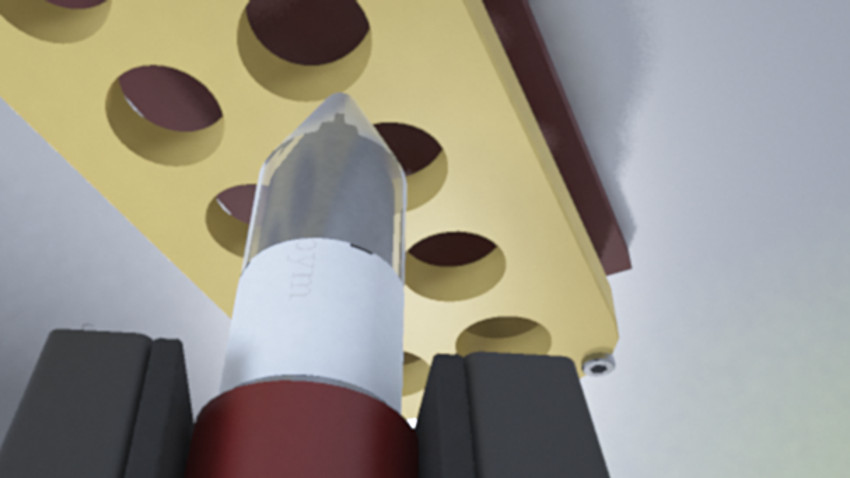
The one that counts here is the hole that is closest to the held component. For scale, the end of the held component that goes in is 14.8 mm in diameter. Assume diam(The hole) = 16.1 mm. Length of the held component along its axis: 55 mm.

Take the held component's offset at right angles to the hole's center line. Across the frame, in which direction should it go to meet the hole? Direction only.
left

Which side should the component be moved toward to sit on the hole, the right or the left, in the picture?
left

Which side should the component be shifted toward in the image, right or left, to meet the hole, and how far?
Left, 5.1 mm
